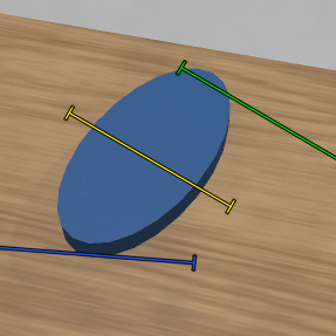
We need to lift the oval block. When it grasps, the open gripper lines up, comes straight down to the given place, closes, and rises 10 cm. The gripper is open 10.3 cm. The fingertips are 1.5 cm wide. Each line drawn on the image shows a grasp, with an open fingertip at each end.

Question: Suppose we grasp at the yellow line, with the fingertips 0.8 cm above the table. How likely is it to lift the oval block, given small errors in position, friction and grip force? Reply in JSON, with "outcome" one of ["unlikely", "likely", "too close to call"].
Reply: {"outcome": "likely"}
